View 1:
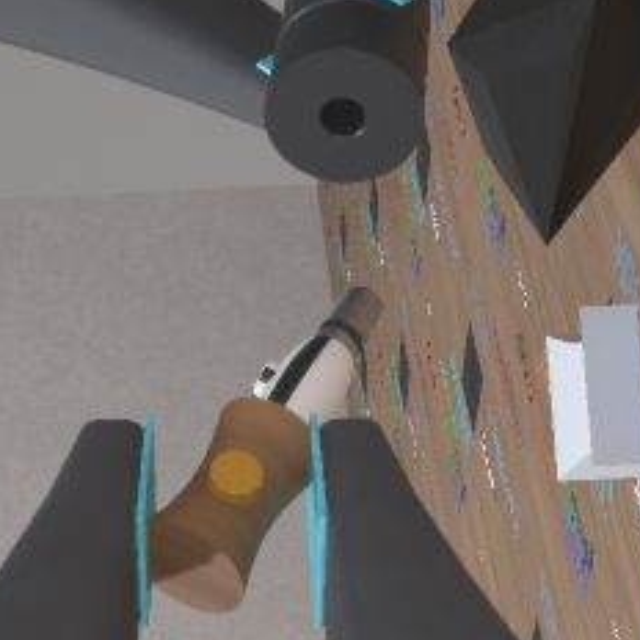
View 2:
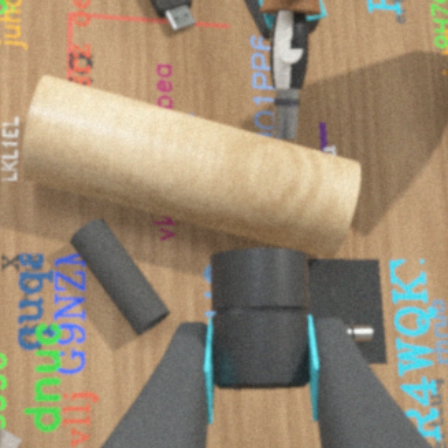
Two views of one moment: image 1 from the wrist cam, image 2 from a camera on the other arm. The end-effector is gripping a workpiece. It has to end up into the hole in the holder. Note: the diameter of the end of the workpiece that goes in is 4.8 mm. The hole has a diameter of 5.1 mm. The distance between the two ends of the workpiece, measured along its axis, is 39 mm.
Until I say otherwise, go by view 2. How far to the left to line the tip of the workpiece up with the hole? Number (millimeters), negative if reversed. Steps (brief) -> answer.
Tip at (285, 138), hole at (258, 256)
Gap along the axis ≈ 23.1 mm
Pushed straight in, it lands at (288, 259)
Its miss has a component of 29.6 px to the right
Scale that way ≈ 5.37 px/mm
Offset = 29.6 / 5.37 = 5.5 mm
Answer: 5.5
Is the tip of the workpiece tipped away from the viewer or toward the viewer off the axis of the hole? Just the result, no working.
away
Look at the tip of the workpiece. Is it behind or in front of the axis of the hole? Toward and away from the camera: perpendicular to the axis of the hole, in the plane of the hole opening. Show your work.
View 2: tip at (285, 138), hole at (258, 256)
View 1: tip at (364, 303), hole at (343, 118)
Let g be the gap along the axis, d the offset away from view 2's camera, and s the offset to the right in view 2
s ≈ 5.5 mm
In view 2 it looks 22.1 mm out along the axis: 0.99 g - 0.15 d = 22.1
In view 1 it looks 4.6 mm across the axis (right is positive): 0.99 d - 0.14 s = 4.6
Solving: g = 23.1 mm, d = 5.4 mm
Answer: behind
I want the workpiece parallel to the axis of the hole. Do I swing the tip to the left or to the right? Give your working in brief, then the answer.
Tip at (285, 138)
20 mm back along its center line: (290, 23)
If it were straight, that would be at (282, 34)
The difference has a component of 7.2 px to the right
At about 5.37 px/mm, that's 7.2 / 5.37 = 1.3 mm
Its rear end leans asin(1.3 / 20) = 4° that way, so its tip points to the left
Answer: right
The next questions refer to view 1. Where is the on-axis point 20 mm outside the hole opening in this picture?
(328, 232)
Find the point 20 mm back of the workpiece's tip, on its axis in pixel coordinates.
(279, 430)
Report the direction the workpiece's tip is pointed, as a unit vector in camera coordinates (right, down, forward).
[0.46, -0.65, 0.61]
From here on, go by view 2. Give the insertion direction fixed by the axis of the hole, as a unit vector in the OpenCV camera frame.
[0.02, 1.00, -0.02]
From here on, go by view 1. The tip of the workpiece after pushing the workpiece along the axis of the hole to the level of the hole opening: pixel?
(377, 168)
